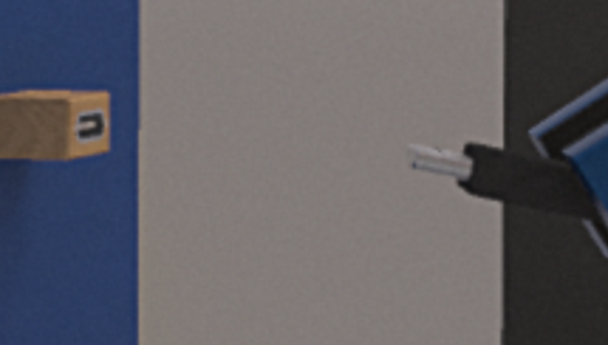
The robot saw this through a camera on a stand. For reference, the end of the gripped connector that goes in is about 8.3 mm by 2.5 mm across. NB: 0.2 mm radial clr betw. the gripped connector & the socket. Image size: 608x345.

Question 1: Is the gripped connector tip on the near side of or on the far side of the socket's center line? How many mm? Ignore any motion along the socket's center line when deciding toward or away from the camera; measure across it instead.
0.3 mm to the far side

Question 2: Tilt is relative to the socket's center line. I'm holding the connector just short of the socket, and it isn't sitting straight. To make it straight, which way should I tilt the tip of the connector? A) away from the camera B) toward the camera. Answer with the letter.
A

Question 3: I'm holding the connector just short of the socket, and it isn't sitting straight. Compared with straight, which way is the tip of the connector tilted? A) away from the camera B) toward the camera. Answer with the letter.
B

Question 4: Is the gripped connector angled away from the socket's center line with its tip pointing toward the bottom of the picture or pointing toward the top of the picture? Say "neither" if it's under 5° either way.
Up

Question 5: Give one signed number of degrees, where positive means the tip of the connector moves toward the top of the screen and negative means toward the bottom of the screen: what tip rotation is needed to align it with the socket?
-10
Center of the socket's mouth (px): (90, 126)
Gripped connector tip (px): (410, 155)
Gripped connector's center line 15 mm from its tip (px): (532, 181)
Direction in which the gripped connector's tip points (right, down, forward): [-0.98, -0.21, -0.04]
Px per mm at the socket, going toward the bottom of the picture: 8.1
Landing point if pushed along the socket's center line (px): (90, 143)
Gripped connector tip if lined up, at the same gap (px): (410, 137)
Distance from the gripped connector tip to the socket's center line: 2.2 mm
